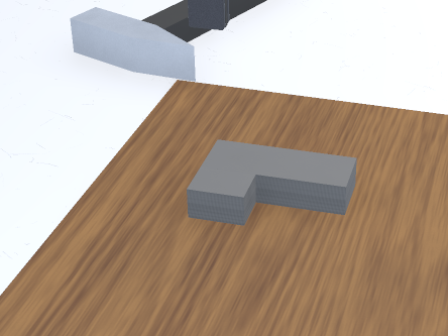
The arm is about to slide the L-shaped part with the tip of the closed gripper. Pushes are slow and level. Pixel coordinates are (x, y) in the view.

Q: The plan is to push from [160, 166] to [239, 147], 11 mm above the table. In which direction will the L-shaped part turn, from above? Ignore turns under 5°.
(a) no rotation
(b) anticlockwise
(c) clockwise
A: c
